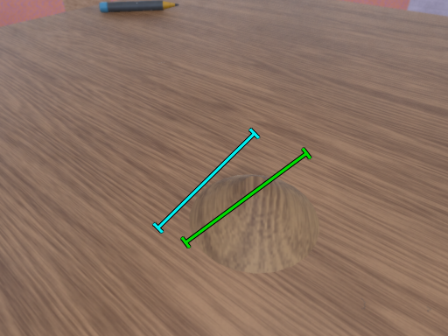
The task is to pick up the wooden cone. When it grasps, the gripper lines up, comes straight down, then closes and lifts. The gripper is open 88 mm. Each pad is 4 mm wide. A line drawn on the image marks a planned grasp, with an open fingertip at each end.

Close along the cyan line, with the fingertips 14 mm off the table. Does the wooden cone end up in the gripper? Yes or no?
No
